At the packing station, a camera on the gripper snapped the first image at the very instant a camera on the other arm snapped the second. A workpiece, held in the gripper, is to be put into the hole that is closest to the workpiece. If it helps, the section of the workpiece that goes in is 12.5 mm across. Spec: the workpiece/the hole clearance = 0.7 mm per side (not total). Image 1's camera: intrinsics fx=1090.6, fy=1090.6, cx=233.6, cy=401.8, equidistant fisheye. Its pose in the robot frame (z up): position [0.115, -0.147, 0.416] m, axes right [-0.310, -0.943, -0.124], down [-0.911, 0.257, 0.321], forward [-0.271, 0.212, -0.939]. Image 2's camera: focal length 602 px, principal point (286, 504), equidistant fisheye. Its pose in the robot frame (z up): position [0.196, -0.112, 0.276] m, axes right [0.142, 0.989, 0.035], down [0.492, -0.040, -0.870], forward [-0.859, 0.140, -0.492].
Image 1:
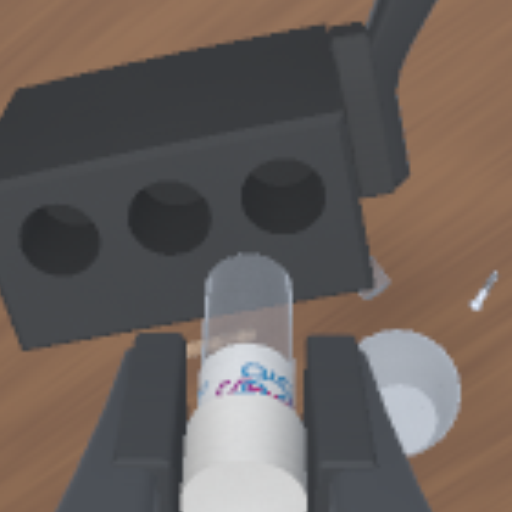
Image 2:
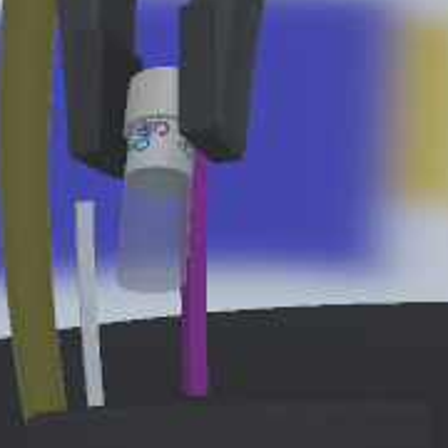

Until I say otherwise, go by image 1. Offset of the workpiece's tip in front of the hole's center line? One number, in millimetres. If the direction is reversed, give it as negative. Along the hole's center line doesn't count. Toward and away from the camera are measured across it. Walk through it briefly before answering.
Image 1: tip at (249, 284), hole at (283, 197)
Image 2: tip at (151, 285), hole at (116, 407)
Let g be the gap along the axis, d the offset away from image 1's camera, and s the offset to the right in image 1
s ≈ -5.6 mm
In image 1 it looks 12.6 mm out along the axis: 0.44 g + 0.9 d + 0.03 s = 12.6
In image 2 it looks 21.8 mm out along the axis: 1.0 g + 0.02 d + 0.01 s = 21.8
Solving: g = 21.8 mm, d = 3.5 mm
Answer: -3.5
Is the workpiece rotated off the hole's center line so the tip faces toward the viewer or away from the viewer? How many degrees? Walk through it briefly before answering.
If it were straight, the workpiece would be seen about 31° from end-on
It's seen about 37° from end-on
Its rear end leans 37 - 31 = 6° away from the viewer, so its tip points toward the viewer
Answer: Toward, 6 deg
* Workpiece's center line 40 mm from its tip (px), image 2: (165, 100)
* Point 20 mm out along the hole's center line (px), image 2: (114, 295)
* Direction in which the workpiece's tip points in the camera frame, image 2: [-0.01, 1.00, 0.09]
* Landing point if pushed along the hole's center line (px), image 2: (152, 405)
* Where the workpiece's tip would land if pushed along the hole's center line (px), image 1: (249, 217)
